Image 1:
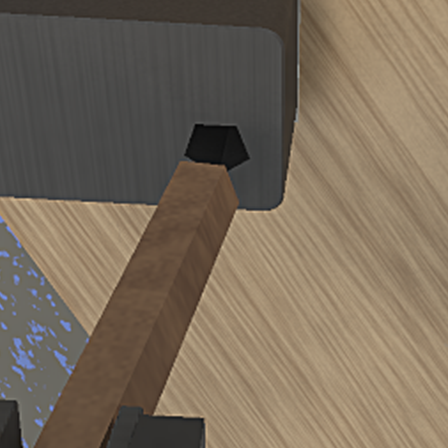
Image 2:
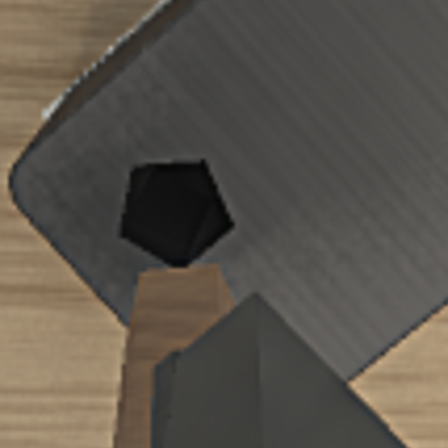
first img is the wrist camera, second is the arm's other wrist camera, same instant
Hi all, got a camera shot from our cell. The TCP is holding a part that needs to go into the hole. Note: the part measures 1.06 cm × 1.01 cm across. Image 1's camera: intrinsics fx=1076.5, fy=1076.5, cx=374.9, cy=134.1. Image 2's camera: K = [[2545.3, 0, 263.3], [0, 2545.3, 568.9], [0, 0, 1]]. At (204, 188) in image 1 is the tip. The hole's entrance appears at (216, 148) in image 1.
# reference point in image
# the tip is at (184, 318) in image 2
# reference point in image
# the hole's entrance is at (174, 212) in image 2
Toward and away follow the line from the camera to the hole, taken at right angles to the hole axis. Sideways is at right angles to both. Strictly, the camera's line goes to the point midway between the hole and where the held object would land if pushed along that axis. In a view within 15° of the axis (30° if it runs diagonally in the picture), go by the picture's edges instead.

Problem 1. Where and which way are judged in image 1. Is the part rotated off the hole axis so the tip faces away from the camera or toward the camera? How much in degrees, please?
Away, 0.9°

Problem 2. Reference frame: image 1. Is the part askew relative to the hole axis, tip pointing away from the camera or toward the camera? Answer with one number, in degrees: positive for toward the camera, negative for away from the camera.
-0.9
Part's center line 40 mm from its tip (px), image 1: (113, 384)
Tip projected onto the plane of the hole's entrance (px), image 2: (207, 262)
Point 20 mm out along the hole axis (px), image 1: (197, 226)

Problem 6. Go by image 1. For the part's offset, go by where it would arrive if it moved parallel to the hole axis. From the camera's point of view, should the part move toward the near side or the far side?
Toward the far side.

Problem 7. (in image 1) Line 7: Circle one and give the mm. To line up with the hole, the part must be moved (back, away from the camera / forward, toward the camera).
Back, away from the camera, 5 mm
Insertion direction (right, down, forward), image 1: [0.02, -0.57, 0.82]
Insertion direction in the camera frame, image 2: [0.09, -0.39, 0.92]
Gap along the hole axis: 0.018 m
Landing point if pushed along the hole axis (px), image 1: (220, 121)
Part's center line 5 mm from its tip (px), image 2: (184, 334)

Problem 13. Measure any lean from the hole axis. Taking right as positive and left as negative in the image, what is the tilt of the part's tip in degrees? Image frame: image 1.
6.7°

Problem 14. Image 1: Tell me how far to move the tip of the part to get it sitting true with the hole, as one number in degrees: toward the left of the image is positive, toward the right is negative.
6.7°
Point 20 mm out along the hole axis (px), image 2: (144, 273)

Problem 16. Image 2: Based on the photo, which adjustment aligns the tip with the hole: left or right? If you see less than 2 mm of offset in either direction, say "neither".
Left

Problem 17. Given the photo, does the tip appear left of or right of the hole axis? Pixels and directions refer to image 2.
Right

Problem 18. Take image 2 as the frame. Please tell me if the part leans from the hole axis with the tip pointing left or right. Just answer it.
Left

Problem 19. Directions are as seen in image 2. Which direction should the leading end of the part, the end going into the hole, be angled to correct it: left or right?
right
